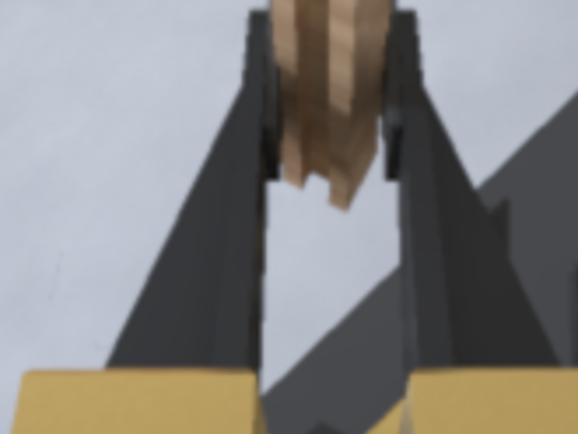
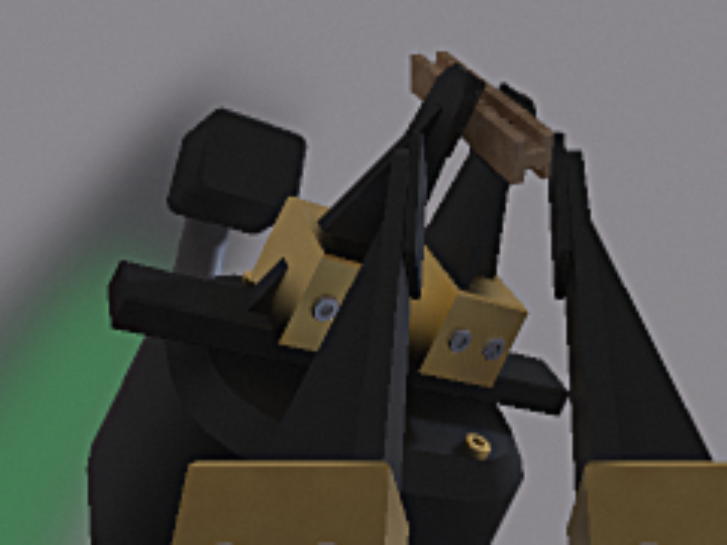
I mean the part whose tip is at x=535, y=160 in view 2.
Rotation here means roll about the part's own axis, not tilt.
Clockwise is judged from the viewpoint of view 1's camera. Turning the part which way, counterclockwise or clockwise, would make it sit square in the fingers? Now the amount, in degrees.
27 degrees counterclockwise
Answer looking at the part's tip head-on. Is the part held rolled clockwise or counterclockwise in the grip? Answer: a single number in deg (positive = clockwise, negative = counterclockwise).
-27
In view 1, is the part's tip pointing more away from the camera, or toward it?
Away
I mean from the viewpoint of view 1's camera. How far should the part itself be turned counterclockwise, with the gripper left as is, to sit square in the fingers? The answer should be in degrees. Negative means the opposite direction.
27
